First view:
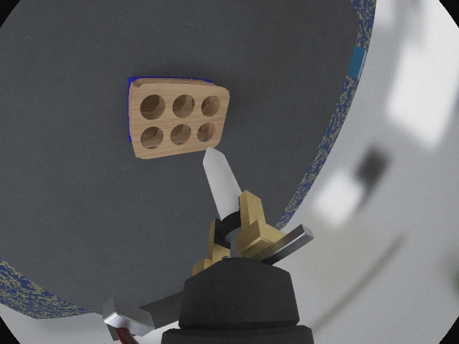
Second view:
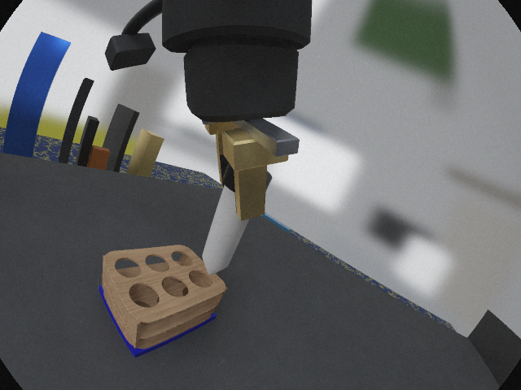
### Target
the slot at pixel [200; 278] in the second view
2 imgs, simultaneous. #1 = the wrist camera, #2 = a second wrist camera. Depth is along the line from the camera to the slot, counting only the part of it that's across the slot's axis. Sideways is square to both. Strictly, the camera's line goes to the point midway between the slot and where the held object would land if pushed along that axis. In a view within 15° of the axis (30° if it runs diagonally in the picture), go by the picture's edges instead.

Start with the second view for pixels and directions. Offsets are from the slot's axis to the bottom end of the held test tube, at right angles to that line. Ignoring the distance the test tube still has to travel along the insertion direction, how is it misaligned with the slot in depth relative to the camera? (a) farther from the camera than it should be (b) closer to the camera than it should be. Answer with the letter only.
b
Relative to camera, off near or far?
Near
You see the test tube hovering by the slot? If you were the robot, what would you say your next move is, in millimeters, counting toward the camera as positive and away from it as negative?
-11.0 mm
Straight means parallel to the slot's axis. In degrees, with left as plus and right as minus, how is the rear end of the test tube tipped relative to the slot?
+3°
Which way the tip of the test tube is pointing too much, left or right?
It points too much to the right.
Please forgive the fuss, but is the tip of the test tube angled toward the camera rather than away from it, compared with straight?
No
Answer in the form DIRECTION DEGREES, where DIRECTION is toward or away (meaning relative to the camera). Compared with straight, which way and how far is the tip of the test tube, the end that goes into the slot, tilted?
away 16
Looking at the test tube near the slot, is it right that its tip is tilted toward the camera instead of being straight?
No
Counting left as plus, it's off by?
-6.9 mm
